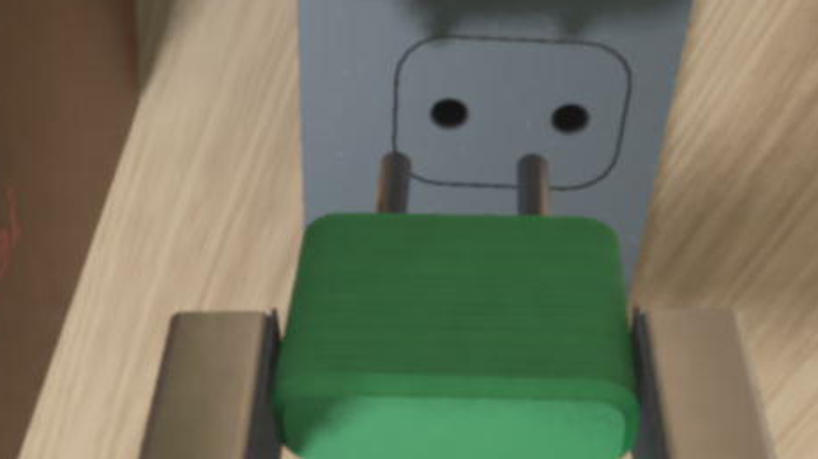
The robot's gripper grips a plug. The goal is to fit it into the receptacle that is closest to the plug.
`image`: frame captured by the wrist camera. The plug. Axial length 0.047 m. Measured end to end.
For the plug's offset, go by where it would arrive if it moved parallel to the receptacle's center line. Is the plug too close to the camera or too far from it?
Too close
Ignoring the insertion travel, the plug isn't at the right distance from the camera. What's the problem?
It's too close to the camera.
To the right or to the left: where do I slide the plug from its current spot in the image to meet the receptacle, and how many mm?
To the right, 7 mm
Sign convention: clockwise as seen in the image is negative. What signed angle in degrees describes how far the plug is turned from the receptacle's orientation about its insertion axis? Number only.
4
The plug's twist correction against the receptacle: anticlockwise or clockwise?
The twist correction is clockwise.
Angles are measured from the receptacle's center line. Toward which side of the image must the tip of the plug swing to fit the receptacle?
Left
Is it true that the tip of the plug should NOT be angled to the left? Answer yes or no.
no
